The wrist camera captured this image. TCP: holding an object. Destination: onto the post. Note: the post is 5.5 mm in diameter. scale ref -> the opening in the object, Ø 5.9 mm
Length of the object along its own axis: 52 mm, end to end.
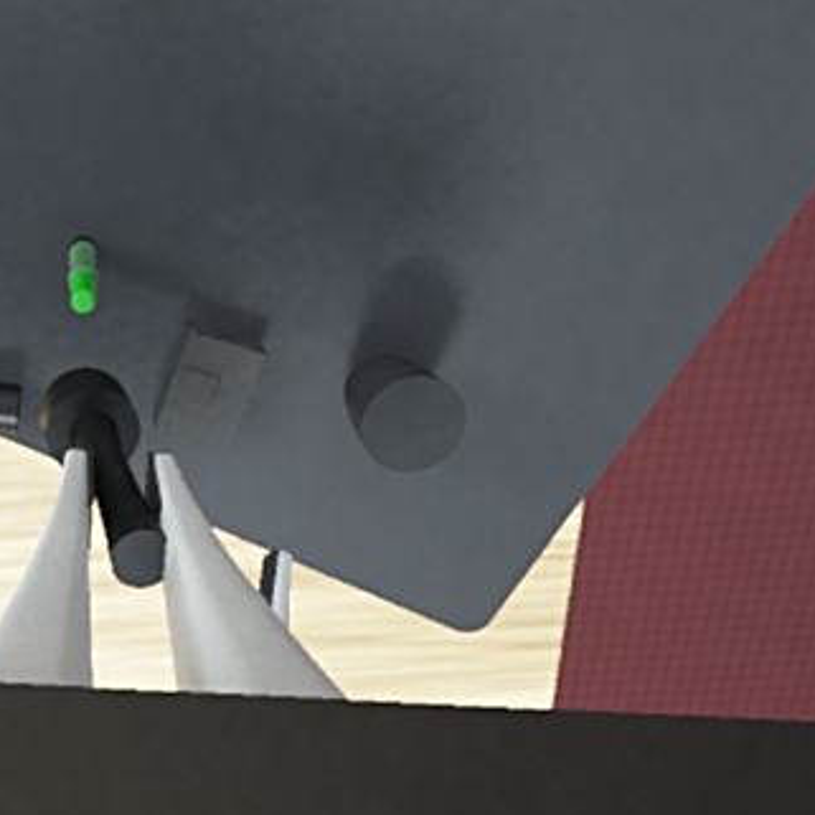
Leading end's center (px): (84,409)
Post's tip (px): (83,302)
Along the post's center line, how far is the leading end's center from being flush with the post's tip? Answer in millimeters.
Hard to tell from nearly end-on: about 49 to 72 mm. A look from the side would help.
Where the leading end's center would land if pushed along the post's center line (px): (83,315)
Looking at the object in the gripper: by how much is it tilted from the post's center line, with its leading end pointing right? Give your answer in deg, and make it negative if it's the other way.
-8
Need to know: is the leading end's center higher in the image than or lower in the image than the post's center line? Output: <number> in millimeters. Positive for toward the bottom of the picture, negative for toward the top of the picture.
3.2
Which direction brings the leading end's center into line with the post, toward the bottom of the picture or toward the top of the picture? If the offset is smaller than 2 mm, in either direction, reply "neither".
Up
